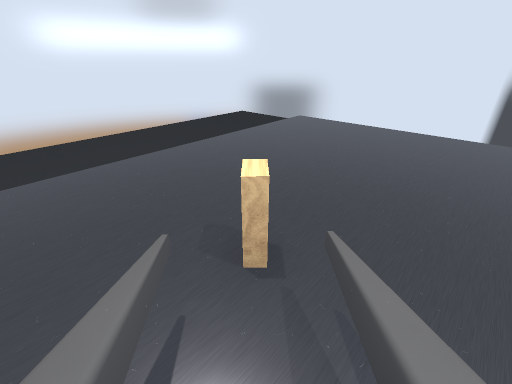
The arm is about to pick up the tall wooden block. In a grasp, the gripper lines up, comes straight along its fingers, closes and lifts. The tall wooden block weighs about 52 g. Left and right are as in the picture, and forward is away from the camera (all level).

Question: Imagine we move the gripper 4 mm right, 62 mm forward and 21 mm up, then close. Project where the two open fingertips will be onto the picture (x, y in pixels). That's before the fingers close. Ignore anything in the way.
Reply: (192, 178) and (316, 176)

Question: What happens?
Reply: It's held firmly, and lifts cleanly.

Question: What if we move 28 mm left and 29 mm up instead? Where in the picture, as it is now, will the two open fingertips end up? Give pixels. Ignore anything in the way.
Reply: (120, 205) and (288, 203)

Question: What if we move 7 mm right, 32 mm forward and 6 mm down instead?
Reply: (190, 223) and (323, 220)

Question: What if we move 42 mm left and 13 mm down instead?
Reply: (113, 255) and (265, 251)

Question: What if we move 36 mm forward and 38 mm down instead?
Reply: (188, 250) and (310, 247)

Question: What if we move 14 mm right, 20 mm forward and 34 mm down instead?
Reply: (199, 259) and (331, 256)

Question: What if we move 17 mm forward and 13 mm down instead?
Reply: (178, 242) and (318, 239)

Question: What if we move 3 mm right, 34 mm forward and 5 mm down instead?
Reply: (185, 220) and (318, 218)
